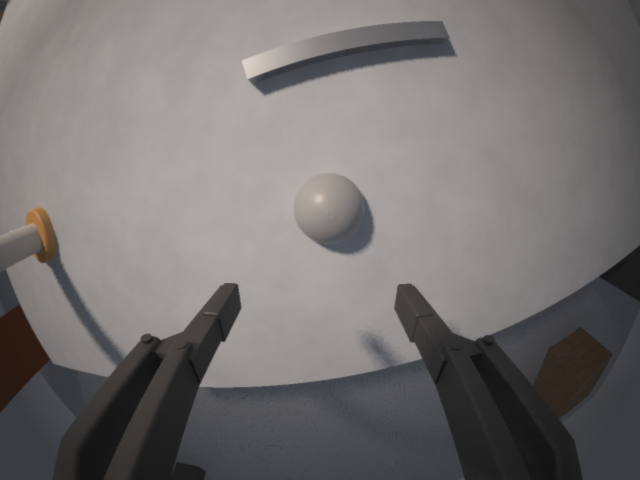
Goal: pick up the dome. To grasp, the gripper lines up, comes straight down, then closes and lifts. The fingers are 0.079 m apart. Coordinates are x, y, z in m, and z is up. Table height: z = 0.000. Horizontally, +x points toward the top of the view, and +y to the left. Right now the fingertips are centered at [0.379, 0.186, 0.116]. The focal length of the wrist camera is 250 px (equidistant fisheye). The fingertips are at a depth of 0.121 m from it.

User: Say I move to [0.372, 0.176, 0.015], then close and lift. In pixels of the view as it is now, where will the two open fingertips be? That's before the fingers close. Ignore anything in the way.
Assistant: [285, 246] and [374, 247]

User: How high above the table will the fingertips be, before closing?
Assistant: 0.015 m

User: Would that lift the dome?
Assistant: No.
